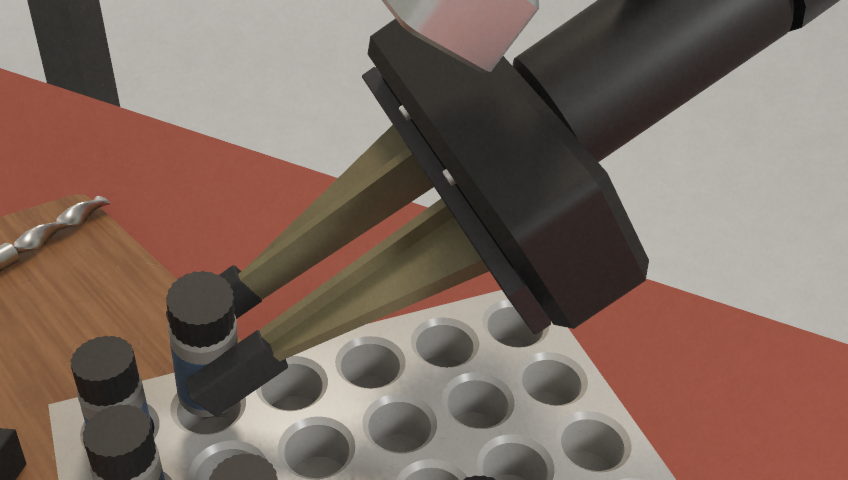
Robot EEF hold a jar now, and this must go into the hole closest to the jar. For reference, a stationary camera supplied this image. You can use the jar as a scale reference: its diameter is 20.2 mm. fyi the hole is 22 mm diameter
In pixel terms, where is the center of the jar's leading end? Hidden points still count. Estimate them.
[208, 392]
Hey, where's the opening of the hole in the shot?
[208, 405]
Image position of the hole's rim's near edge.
[212, 429]
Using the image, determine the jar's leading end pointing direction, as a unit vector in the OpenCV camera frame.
[-0.13, 0.63, 0.77]
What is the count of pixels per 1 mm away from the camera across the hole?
2.2
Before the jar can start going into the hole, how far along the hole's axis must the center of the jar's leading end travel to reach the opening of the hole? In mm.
12.6 mm
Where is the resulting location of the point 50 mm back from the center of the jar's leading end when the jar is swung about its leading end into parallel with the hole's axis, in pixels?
[192, 284]
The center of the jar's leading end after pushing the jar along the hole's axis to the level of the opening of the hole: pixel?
[212, 416]
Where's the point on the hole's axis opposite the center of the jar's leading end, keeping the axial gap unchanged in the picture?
[204, 381]
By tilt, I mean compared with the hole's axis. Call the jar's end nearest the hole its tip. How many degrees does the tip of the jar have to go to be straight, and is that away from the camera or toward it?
11°, toward the camera
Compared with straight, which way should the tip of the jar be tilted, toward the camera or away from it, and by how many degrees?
Toward the camera, 11°
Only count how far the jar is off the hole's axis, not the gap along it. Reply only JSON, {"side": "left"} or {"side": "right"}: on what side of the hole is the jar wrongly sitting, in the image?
{"side": "right"}
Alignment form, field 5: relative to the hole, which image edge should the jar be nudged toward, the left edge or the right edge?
Left edge
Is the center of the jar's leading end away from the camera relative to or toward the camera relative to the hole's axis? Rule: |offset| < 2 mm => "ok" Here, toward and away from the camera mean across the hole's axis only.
Toward
